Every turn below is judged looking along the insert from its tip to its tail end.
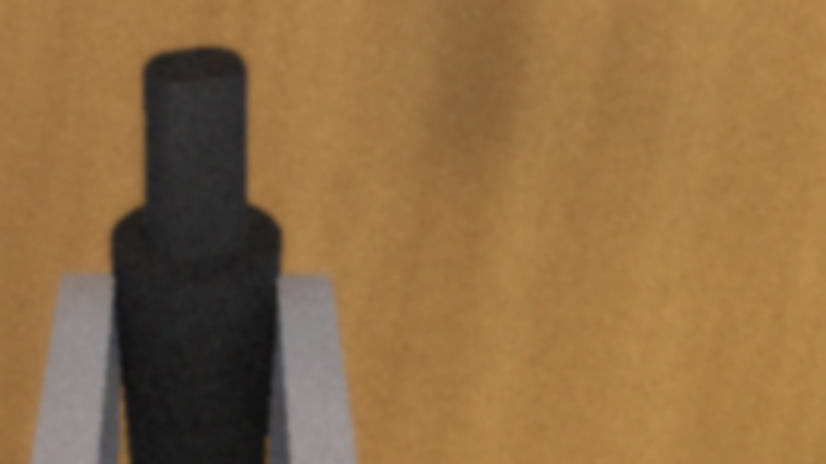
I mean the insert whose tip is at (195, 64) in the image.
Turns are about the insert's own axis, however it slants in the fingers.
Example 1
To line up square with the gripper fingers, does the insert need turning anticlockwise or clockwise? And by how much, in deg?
Clockwise, 17.7°
